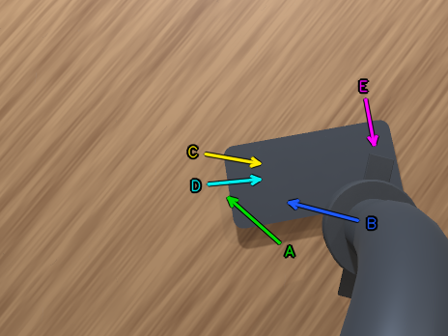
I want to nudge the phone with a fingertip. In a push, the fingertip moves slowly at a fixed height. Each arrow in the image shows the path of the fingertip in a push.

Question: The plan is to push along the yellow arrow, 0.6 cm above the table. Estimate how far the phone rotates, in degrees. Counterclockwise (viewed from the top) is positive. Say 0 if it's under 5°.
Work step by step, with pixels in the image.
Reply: The push goes from (205, 154) to (259, 163).
In the image, it goes mostly right.
The center of mass is at (312, 173).
The push's line passes through the center of mass.
Pushing right, through the center of mass, slides it with almost no turn.
Answer: 0
